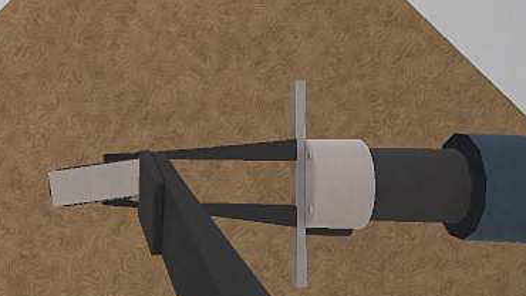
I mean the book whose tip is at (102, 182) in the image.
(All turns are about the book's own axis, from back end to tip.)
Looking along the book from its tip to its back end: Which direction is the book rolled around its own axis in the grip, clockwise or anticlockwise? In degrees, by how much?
Anticlockwise, 9 degrees

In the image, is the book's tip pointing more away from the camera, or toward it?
Toward

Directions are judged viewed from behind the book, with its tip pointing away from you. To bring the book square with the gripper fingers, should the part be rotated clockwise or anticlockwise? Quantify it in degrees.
Anticlockwise, 9 degrees

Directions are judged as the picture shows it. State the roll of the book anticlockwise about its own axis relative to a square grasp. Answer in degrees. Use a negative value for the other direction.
9
